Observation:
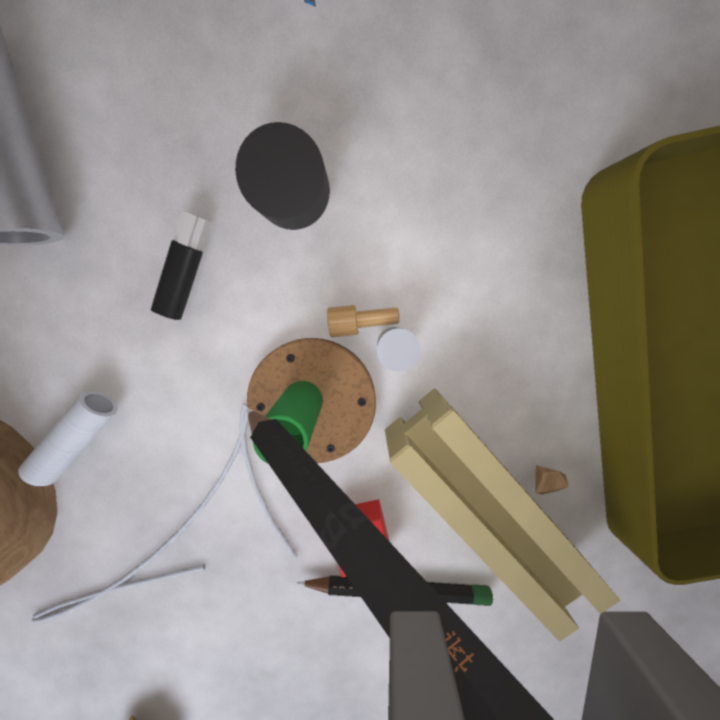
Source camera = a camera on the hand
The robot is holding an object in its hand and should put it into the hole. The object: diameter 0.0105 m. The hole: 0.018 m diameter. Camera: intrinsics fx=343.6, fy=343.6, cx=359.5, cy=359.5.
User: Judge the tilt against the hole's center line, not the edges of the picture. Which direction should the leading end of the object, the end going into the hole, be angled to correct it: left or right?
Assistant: right

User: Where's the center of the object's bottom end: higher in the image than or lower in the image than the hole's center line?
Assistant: Higher

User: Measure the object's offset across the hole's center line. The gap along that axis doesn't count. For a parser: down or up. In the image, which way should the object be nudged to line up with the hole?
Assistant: down

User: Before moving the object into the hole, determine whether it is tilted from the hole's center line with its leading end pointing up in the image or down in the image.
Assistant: Up

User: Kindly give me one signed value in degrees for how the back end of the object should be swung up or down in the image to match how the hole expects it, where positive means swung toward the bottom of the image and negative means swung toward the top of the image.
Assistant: -5.9°
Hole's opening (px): [280, 442]
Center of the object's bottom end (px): [248, 409]
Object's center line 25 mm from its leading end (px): [273, 442]
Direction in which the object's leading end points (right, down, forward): [-0.56, -0.26, 0.79]
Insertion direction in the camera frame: [0.00, -0.19, 0.98]
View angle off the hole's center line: 27.2 deg
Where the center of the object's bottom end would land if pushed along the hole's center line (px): [255, 402]
